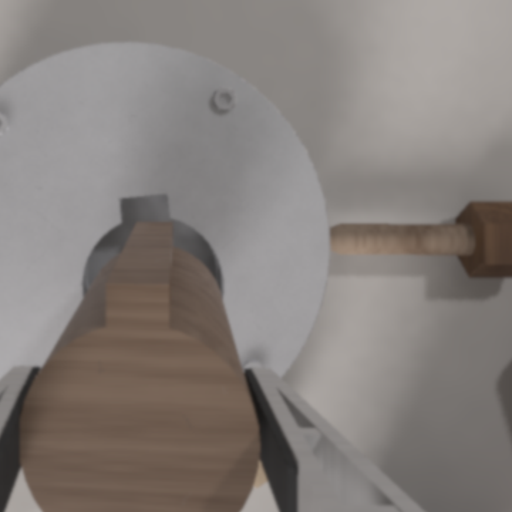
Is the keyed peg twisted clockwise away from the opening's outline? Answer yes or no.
Yes
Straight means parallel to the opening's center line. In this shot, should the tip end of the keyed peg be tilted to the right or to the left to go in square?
It should be tilted to the left.
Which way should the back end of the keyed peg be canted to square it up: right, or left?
It should be canted right.
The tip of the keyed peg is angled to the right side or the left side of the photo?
It is angled to the right side.
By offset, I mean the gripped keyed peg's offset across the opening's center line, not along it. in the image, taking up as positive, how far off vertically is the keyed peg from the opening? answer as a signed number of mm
-3.1 mm
